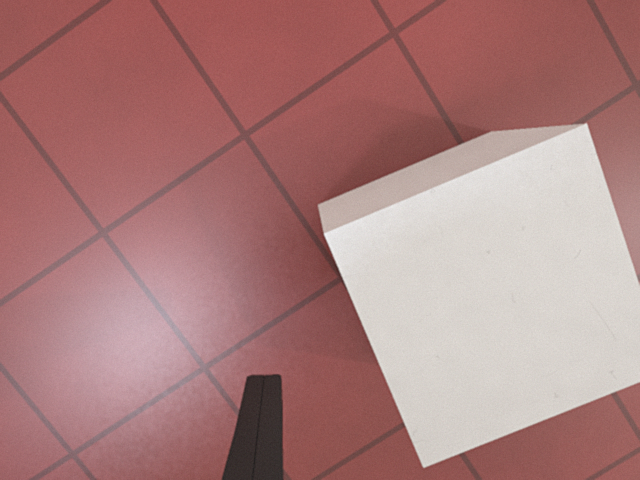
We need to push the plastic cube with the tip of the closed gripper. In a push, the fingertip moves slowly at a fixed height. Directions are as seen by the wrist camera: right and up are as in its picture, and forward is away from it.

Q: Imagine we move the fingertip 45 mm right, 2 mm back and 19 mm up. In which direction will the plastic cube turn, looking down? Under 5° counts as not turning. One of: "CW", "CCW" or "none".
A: none
